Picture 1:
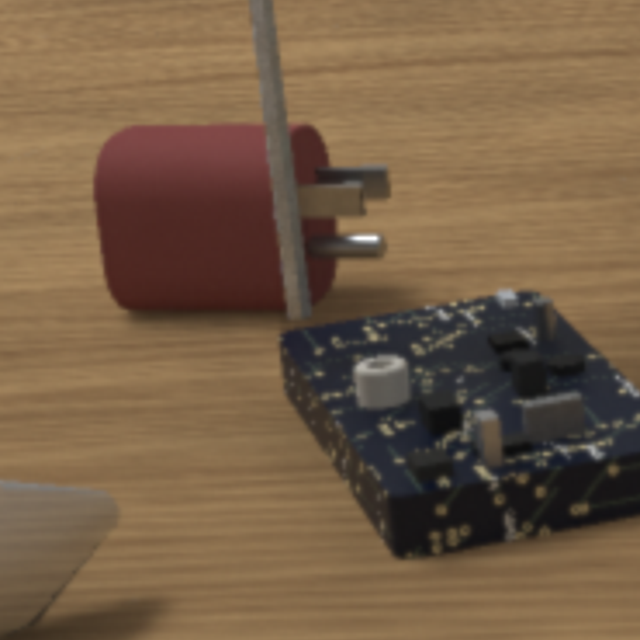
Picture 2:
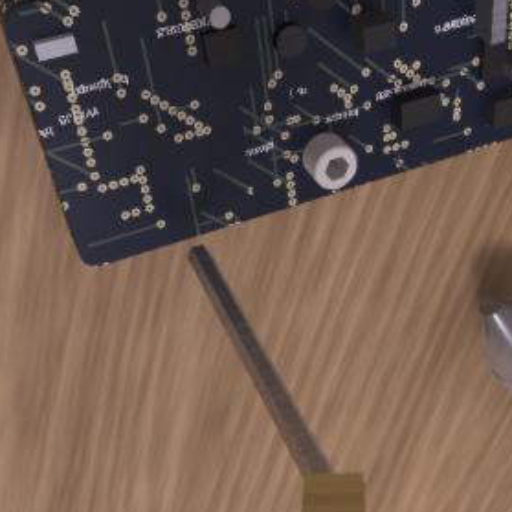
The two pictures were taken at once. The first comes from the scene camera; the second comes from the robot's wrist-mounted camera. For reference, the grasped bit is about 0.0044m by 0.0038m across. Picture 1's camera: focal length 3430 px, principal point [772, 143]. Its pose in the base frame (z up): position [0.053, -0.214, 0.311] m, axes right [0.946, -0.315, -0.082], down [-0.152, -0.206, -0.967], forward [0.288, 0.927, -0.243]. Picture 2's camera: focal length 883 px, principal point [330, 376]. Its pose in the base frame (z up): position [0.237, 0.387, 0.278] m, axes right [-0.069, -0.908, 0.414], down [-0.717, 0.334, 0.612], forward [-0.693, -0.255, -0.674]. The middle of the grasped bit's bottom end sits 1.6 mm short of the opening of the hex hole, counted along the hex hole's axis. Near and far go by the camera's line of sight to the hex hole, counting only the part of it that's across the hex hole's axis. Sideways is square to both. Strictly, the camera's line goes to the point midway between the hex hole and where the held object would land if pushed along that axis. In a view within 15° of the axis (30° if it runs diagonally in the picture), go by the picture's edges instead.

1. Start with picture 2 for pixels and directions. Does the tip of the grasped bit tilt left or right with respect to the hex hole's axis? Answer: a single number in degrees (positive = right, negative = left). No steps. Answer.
1

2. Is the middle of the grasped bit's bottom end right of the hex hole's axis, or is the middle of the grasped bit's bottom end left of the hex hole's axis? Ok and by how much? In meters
Left, 0.030 m

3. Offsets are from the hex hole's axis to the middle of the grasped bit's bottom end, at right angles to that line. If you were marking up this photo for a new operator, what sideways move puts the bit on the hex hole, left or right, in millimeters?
Right, 30 mm
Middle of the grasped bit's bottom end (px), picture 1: [300, 317]
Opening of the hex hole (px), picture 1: [380, 363]
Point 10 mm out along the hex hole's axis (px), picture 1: [373, 306]
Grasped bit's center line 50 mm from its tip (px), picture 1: [264, 35]
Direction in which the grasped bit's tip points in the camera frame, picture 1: [0.09, 0.97, 0.22]
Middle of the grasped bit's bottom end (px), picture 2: [198, 253]
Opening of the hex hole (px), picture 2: [337, 168]
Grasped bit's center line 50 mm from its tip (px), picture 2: [295, 432]
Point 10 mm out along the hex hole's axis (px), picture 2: [360, 193]
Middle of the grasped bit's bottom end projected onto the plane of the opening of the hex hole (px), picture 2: [195, 249]
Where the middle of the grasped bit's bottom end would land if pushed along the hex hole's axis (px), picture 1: [301, 326]
